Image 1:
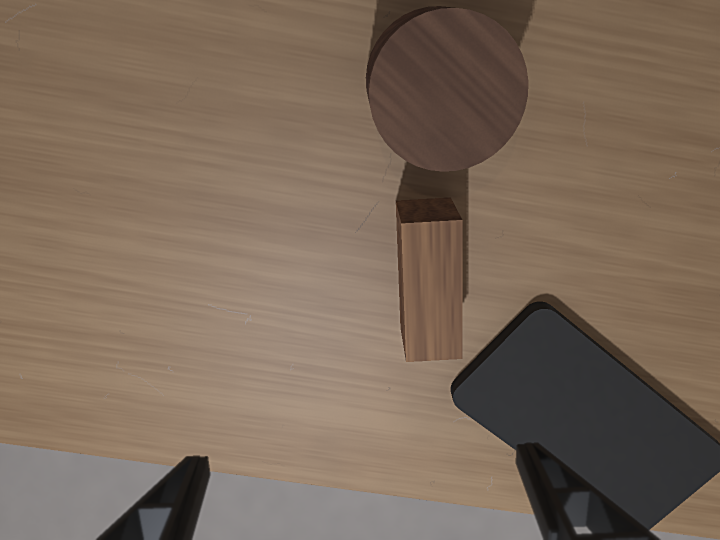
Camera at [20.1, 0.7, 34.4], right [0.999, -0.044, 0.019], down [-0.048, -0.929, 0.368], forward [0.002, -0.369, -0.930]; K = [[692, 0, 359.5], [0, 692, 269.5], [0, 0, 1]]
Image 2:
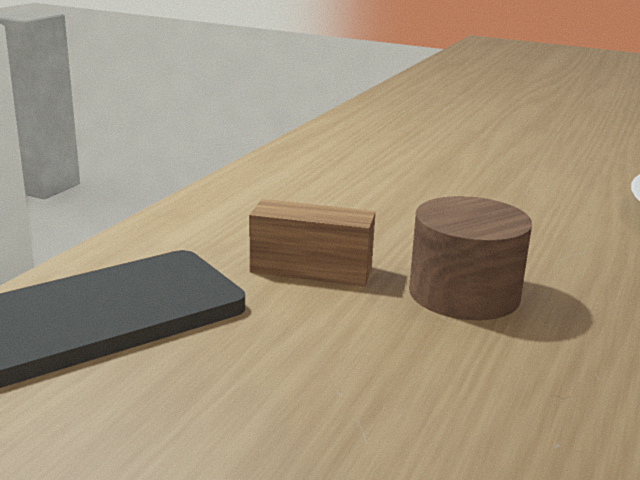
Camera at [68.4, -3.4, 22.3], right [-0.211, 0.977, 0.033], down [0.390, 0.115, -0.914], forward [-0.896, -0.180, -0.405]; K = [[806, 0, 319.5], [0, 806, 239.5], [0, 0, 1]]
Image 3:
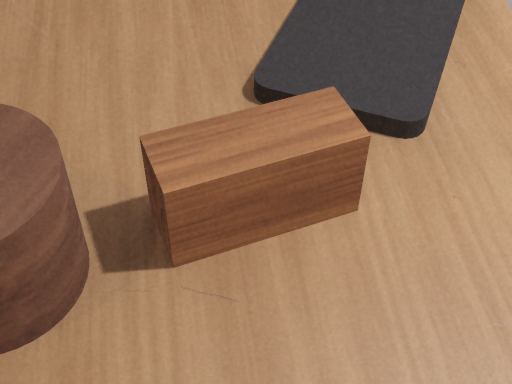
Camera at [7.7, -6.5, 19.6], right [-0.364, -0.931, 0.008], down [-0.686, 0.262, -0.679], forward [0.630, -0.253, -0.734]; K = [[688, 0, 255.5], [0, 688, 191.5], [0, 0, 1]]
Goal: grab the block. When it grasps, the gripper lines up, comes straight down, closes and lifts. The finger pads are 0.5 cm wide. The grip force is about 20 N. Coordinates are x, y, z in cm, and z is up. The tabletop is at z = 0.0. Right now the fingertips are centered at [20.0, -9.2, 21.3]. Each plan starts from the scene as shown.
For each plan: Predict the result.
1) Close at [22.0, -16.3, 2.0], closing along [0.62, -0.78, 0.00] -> A finger catches its edge, and pushes it aside.
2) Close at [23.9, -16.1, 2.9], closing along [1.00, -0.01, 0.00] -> It's held firmly, and lifts cleanly.
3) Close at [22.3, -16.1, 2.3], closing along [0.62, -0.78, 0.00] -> It slips out as the fingers close.
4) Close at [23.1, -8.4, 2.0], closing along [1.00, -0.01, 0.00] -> The fingers miss it, and close on air.
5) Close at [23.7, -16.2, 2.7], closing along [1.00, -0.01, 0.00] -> It's held firmly, and lifts cleanly.
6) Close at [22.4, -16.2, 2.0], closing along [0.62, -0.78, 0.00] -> It slips out as the fingers close.
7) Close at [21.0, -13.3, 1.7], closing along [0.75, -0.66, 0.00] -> A finger hits the block on the way in.
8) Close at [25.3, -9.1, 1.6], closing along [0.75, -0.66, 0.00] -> A finger hits the wooden cylinder on the way in.
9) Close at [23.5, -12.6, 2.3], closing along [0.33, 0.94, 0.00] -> A finger hits the block on the way in.
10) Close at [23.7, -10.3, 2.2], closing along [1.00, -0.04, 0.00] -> It's held firmly, and lifts cleanly.
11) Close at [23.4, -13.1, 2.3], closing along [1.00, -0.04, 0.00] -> It's held firmly, and lifts cleanly.
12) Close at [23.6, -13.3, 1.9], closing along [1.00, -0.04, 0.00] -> It's held firmly, and lifts cleanly.
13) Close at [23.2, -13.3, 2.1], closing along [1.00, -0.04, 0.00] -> It's held firmly, and lifts cleanly.
